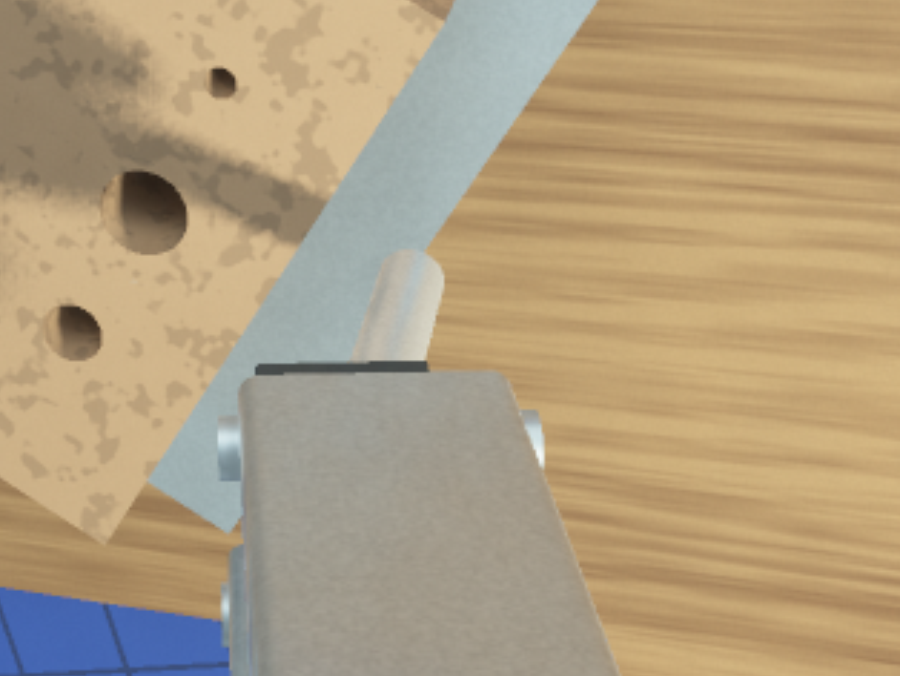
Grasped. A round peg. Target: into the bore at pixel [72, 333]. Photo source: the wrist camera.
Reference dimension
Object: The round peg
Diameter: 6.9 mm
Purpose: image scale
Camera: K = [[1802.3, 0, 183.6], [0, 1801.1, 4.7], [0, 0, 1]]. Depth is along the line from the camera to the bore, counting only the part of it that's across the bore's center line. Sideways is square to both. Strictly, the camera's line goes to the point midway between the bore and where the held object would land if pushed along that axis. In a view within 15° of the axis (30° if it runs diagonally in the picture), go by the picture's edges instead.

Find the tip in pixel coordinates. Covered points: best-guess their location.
(412, 273)
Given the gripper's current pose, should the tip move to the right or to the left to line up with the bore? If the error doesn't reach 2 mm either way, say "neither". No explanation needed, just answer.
Left
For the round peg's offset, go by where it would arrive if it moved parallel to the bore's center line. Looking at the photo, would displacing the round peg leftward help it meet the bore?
Yes
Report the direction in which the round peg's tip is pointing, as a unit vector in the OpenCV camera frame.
[0.26, -0.37, 0.89]
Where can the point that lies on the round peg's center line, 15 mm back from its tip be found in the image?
(390, 350)
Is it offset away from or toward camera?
Toward
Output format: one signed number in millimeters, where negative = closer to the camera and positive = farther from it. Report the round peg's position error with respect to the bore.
-29.2
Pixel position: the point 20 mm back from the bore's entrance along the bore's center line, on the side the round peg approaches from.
(8, 425)
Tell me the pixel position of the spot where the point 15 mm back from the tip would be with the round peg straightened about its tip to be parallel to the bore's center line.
(387, 343)
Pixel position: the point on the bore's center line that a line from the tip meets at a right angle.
(68, 338)
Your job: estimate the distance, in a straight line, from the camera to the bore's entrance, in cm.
21.2 cm
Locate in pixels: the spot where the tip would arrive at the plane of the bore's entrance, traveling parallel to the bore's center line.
(415, 268)
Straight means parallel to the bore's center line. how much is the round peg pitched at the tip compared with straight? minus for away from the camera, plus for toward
+2°
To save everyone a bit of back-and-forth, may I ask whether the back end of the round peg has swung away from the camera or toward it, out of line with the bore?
Away
